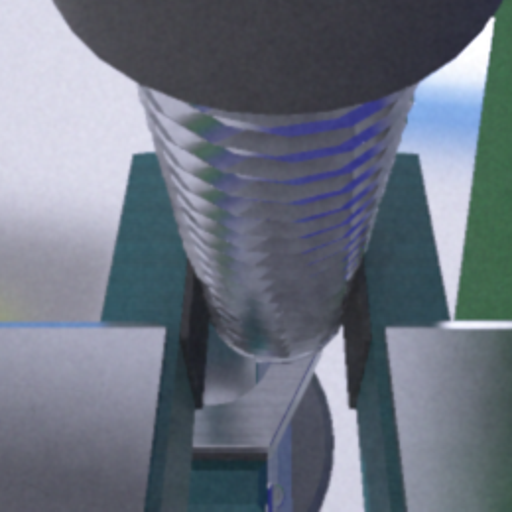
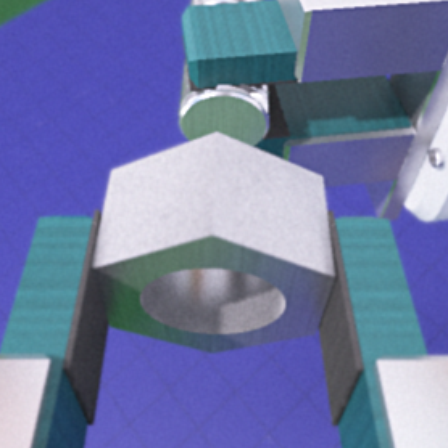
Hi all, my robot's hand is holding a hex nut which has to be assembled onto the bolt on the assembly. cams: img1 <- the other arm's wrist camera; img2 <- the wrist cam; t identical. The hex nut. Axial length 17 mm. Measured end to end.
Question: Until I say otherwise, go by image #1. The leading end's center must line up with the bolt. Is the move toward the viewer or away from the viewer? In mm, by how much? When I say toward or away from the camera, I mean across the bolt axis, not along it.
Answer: Toward, 2.4 mm
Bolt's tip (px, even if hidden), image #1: (276, 284)
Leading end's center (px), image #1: (214, 333)
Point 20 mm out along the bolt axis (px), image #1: (276, 325)
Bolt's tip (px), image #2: (223, 126)
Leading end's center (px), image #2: (216, 206)
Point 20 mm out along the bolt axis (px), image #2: (221, 202)
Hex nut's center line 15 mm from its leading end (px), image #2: (213, 291)
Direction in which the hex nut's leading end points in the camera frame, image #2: [0.03, -0.73, 0.68]
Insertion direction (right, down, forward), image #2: [0.03, -0.73, 0.68]
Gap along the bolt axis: 28.0 mm
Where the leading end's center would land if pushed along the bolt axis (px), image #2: (221, 91)
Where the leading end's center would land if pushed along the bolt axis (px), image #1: (199, 279)
